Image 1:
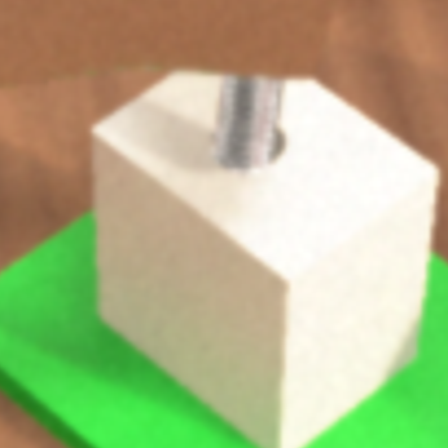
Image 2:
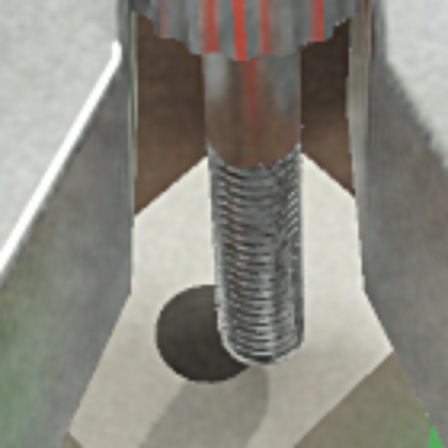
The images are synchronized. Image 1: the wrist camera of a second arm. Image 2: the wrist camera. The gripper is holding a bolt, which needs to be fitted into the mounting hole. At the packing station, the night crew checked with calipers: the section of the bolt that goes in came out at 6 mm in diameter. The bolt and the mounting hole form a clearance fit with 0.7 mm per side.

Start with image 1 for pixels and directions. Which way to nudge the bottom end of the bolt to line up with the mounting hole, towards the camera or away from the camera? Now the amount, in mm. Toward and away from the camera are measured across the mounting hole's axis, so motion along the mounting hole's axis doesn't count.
4 mm away
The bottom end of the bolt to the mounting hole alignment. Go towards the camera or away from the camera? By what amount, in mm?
4 mm away
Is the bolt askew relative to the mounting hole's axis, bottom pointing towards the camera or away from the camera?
towards
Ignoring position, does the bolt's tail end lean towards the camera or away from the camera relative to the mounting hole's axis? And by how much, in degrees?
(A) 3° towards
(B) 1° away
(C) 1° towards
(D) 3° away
D
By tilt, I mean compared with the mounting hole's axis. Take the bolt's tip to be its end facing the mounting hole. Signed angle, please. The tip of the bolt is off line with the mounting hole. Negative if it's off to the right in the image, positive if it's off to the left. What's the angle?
6°
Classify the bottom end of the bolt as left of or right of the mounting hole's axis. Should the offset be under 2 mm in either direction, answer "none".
none
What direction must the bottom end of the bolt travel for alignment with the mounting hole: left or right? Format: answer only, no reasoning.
right
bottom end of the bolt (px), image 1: (242, 155)
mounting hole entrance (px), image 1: (248, 141)
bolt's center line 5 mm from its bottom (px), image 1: (248, 113)
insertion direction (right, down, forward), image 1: [0.01, 0.56, 0.83]
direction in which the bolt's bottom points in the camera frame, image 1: [-0.10, 0.60, 0.80]
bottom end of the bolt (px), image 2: (261, 330)
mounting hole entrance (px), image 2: (207, 333)
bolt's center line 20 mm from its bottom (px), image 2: (254, 144)
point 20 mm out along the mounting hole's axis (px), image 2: (209, 177)
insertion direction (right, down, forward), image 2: [0.00, 0.69, 0.72]
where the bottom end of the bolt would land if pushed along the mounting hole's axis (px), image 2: (261, 343)
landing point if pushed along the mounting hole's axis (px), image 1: (241, 169)
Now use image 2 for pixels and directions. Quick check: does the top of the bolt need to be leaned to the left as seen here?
No.
